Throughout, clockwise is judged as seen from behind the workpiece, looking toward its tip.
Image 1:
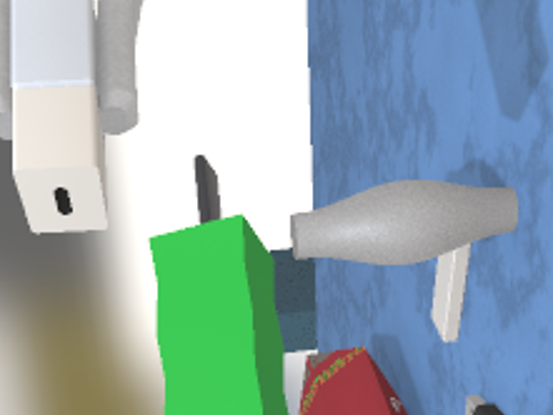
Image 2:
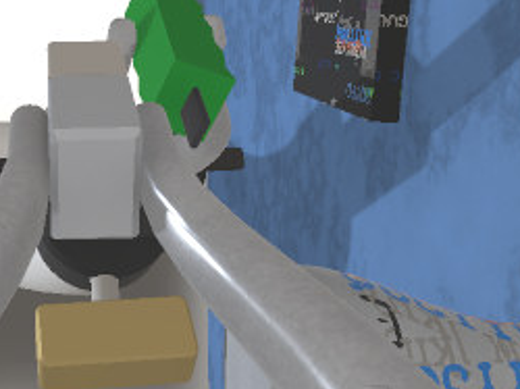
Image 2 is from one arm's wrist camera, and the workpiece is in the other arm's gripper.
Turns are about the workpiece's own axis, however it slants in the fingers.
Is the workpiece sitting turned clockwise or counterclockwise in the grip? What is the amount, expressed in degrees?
counterclockwise, 20.8°
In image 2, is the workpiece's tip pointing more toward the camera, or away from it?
toward
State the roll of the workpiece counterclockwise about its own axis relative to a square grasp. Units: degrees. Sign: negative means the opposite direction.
20.8
